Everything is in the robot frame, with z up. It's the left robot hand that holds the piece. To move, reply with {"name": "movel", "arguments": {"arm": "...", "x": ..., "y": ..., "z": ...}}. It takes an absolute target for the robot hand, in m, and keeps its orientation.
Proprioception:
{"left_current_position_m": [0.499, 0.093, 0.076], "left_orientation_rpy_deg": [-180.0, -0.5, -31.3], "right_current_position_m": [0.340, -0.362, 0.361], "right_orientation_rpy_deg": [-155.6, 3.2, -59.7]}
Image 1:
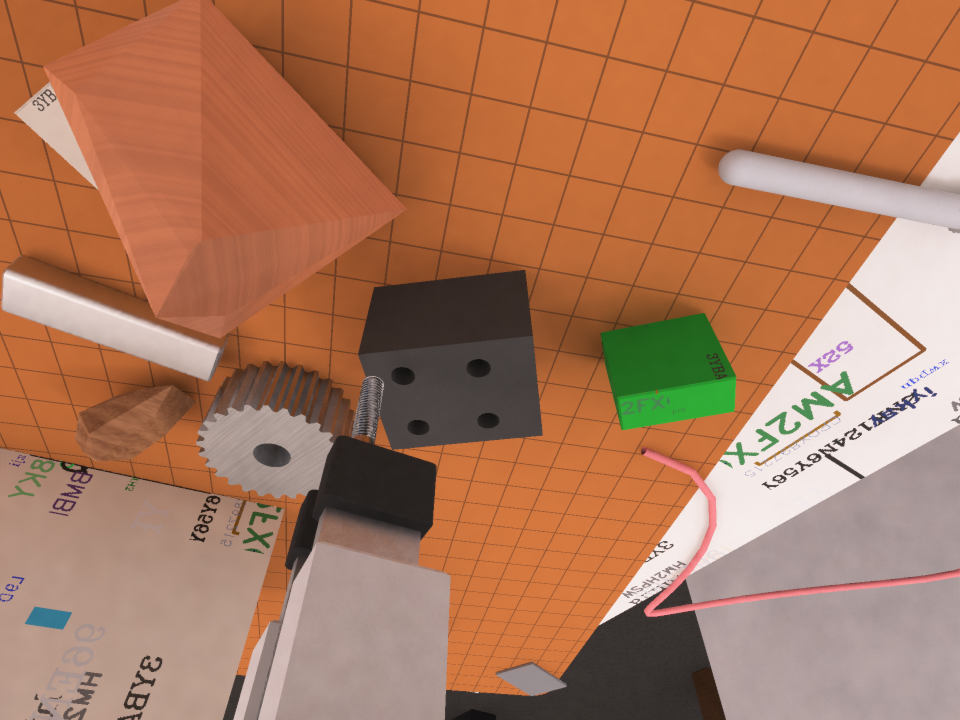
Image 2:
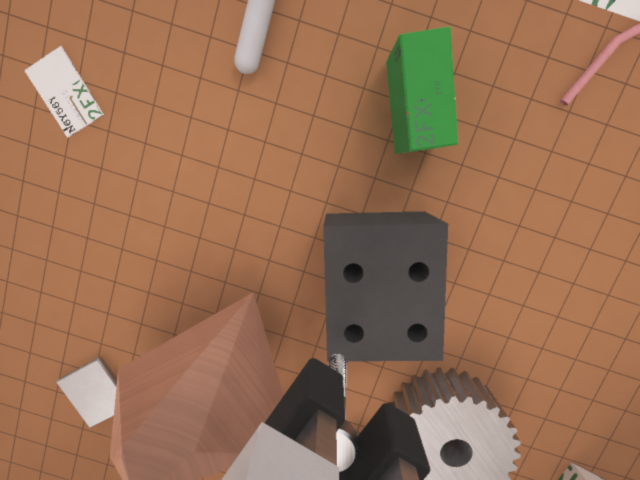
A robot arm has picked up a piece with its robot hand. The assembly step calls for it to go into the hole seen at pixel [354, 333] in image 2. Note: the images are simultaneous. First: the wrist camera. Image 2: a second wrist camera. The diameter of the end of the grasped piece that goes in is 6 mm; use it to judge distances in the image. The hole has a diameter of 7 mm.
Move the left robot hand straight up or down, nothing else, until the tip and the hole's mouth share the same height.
{"name": "movel", "arguments": {"arm": "left", "x": 0.499, "y": 0.093, "z": 0.068}}
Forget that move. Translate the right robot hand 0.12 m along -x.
{"name": "movel", "arguments": {"arm": "right", "x": 0.220, "y": -0.362, "z": 0.361}}
